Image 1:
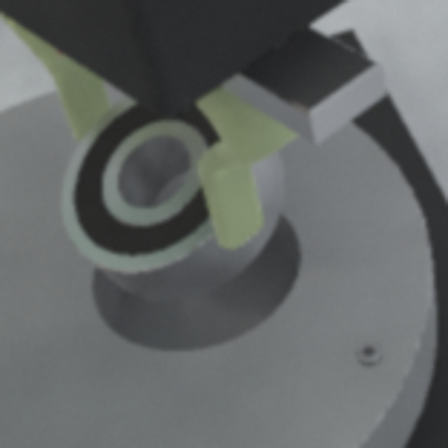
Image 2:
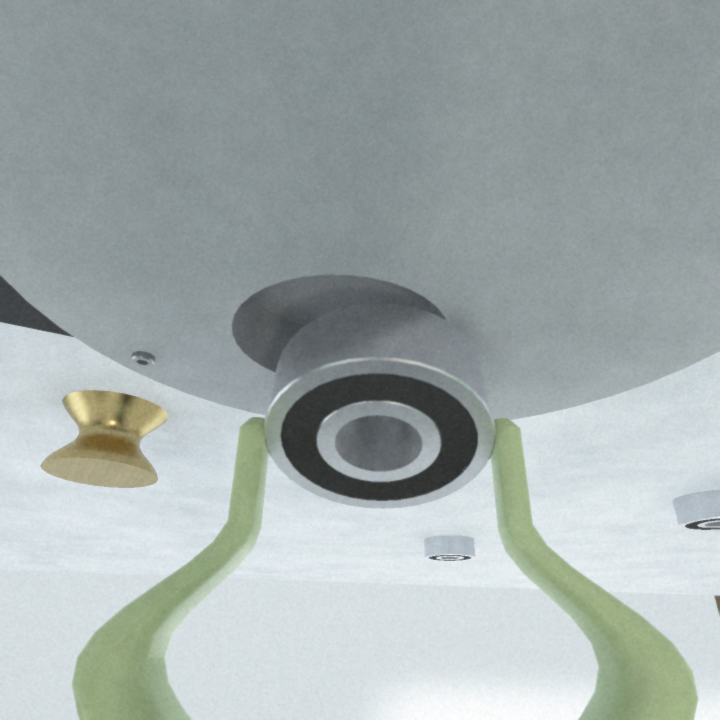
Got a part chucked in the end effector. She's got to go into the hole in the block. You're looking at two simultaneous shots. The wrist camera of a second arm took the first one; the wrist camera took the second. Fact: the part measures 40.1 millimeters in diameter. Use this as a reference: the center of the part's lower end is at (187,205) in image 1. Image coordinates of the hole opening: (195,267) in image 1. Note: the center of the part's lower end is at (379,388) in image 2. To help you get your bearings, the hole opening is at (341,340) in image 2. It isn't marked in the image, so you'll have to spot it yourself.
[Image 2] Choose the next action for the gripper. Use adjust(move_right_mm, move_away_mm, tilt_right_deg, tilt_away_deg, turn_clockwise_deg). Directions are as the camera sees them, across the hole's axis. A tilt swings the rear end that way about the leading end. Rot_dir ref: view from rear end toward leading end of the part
adjust(-7.6, -5.9, 2, 20, 0)
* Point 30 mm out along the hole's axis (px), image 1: (160,153)
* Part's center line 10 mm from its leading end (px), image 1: (163,181)
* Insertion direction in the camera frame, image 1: [0.08, 0.57, 0.82]
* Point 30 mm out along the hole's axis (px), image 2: (334,498)
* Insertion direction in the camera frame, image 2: [0.02, -0.89, 0.46]
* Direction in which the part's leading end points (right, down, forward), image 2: [0.05, -0.67, 0.74]
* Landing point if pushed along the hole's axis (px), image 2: (379,355)
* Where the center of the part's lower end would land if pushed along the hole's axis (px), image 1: (195,231)
